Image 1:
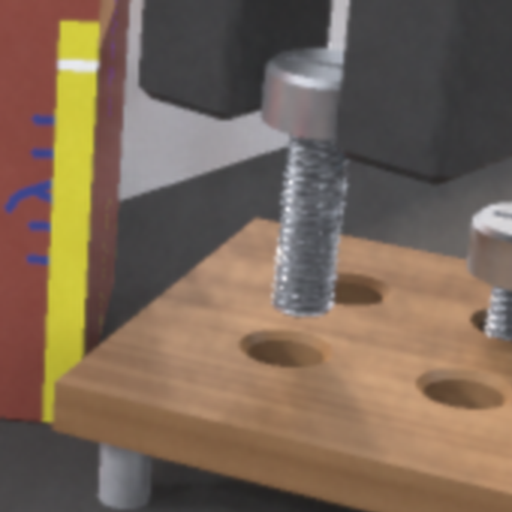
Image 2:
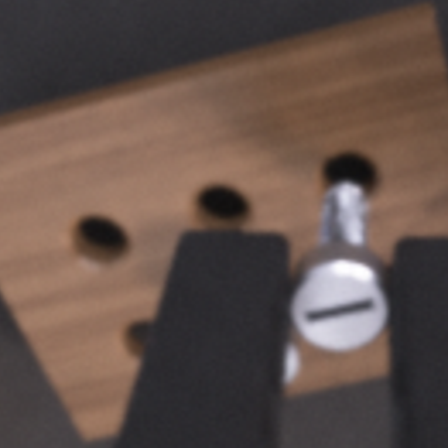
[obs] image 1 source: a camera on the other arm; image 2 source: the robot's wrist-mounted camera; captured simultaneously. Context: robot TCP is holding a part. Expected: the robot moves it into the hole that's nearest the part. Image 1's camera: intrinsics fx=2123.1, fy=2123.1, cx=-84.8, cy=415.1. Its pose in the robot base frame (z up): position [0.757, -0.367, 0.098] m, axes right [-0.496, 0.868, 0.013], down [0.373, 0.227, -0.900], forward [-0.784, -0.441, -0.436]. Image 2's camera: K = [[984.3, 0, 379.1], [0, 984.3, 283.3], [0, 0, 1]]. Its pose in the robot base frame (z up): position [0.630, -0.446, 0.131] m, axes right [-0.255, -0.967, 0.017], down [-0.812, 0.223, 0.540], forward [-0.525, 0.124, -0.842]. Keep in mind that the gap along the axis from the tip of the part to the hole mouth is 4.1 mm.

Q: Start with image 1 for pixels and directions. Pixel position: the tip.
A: [301, 307]
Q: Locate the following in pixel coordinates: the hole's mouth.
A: [285, 348]
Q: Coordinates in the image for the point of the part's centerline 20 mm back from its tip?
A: [323, 110]
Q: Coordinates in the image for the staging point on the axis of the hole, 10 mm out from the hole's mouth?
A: [295, 253]
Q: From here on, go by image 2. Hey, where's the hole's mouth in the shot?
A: [348, 181]
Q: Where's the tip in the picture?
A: [345, 205]
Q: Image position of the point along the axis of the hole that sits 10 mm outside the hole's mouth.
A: [347, 217]
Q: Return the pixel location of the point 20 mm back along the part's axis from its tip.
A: [340, 289]
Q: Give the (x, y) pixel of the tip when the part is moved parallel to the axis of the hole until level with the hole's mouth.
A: [345, 190]
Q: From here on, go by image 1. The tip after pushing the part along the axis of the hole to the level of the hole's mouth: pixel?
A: [297, 345]
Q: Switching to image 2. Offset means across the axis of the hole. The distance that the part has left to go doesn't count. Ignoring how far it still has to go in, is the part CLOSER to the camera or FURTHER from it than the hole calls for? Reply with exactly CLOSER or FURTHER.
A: FURTHER
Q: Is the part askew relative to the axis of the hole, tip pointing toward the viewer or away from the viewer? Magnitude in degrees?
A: 0 degrees
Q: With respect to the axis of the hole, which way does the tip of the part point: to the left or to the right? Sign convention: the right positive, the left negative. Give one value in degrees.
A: +1
